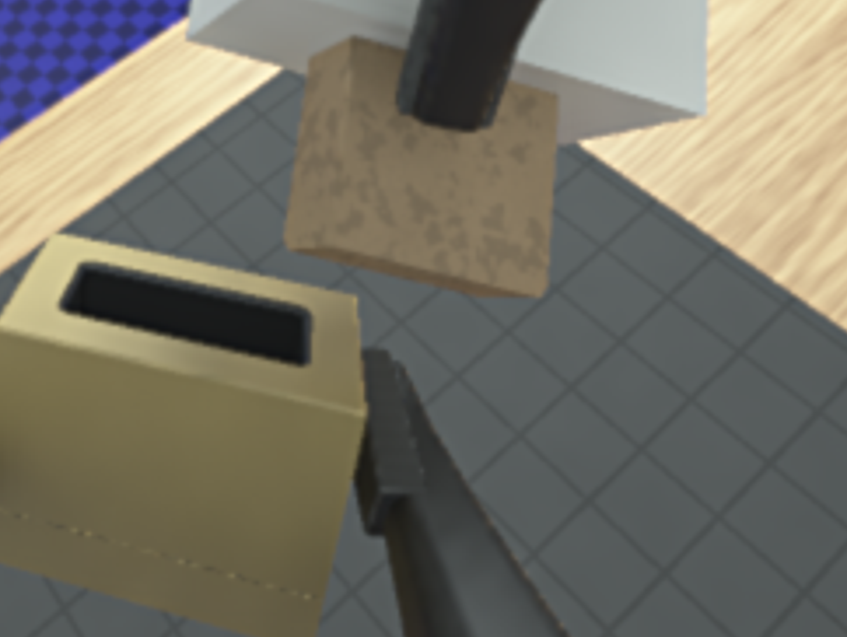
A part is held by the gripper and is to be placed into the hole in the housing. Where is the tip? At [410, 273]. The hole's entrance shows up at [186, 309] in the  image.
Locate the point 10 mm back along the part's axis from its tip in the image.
[419, 191]

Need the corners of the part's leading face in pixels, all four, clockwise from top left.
[286, 250], [331, 246], [542, 298], [479, 297]

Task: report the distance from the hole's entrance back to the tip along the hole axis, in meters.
0.0105

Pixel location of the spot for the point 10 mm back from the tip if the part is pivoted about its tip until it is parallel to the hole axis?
[428, 197]

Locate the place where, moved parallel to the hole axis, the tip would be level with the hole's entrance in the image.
[393, 349]

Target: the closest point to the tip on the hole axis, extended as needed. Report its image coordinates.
[198, 235]

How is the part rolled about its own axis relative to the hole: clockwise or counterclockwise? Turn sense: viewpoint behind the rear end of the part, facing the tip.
Counterclockwise

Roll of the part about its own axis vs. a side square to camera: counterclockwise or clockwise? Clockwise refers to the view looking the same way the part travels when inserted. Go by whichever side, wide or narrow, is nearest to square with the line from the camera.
Counterclockwise

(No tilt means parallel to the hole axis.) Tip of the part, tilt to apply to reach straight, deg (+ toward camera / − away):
-34°
